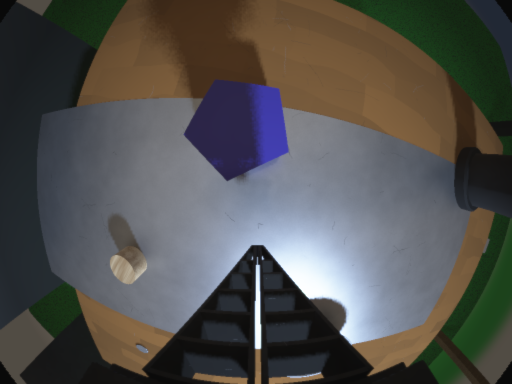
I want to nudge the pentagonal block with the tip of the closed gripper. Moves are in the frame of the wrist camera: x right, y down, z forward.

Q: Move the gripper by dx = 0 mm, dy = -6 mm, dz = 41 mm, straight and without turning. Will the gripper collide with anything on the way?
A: Yes.
